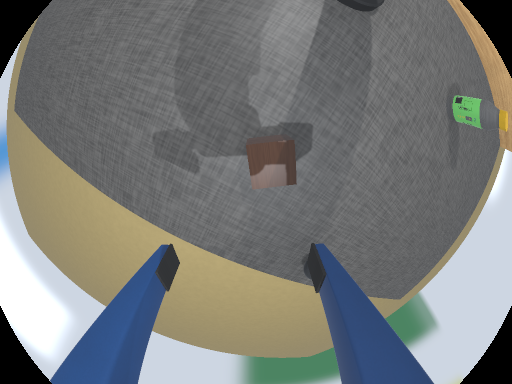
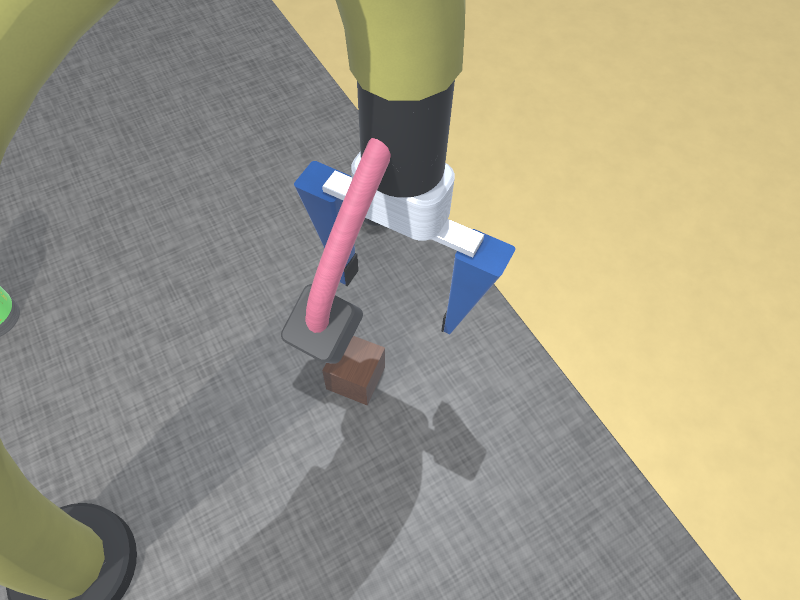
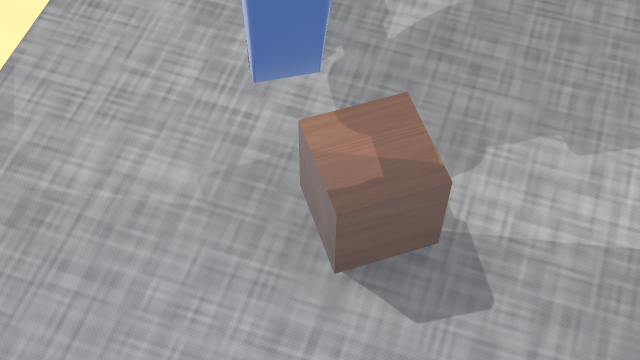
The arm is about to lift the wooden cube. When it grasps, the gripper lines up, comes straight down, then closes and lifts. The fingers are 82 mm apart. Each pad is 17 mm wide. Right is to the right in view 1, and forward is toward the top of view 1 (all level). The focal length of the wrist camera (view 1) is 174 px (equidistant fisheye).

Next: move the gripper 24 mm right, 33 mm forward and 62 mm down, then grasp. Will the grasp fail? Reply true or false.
true
